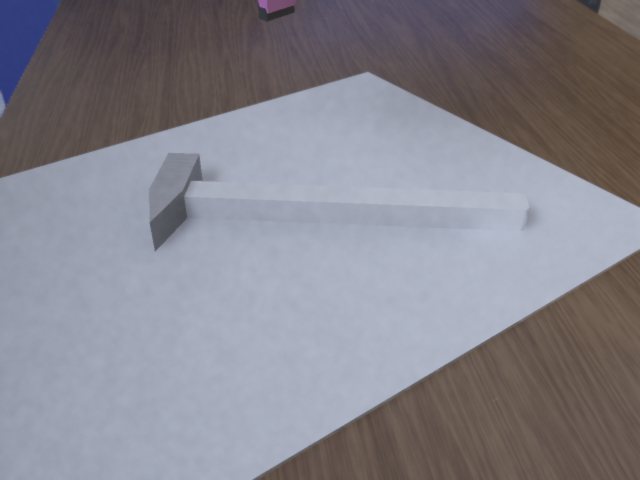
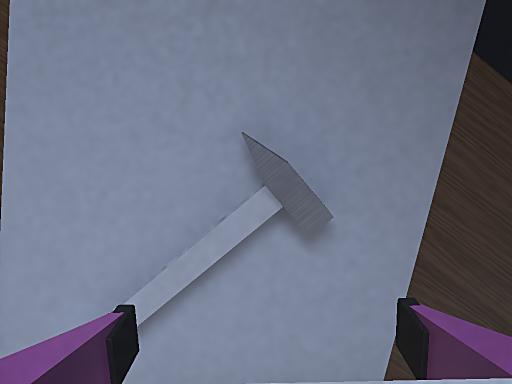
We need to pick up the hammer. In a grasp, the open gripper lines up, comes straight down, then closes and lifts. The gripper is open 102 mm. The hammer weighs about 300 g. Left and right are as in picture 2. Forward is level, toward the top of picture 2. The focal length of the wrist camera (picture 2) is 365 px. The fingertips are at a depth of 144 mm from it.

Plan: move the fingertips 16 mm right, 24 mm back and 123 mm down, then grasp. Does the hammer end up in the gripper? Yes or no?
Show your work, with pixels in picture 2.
Open fingertips: [215, 266] and [353, 262]
Their height above the table: 14 mm
Way in: a finger hits the hammer at [213, 254].
Answer: No
